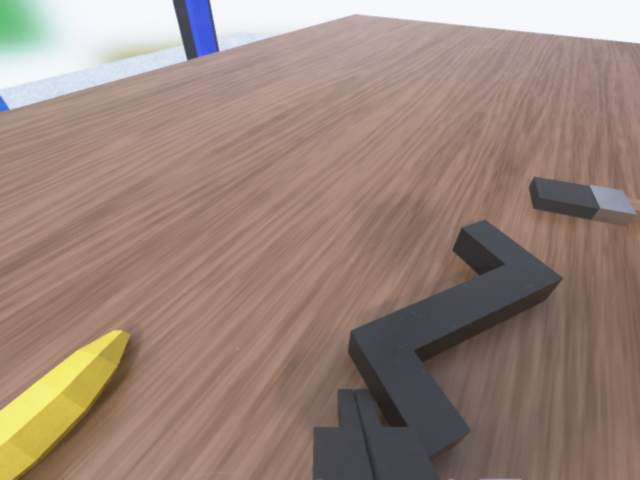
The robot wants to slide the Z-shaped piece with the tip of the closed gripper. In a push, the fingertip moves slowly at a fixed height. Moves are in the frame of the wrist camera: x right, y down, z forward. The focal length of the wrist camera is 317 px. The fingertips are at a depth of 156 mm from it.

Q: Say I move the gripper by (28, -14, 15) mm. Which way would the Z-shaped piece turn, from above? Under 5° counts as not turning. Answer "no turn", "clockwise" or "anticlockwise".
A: no turn

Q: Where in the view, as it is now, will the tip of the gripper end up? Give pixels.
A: (402, 360)

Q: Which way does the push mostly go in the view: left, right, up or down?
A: right

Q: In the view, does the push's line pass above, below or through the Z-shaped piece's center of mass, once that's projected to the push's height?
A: Through it
